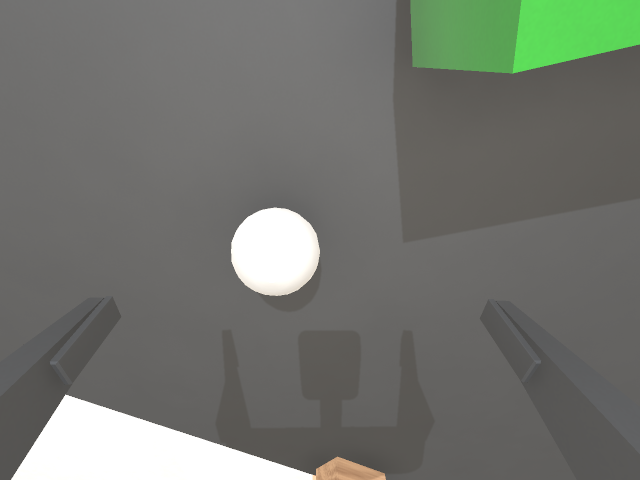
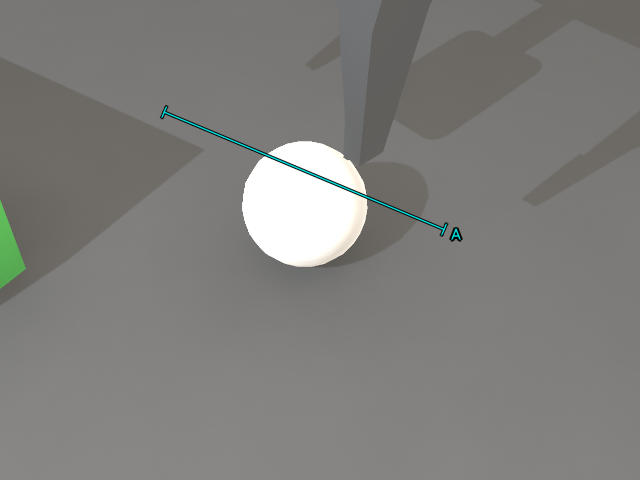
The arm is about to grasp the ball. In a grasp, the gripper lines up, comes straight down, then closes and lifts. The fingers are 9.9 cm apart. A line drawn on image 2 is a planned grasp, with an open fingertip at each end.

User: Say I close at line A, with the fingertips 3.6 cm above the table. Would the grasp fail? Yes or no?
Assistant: Yes
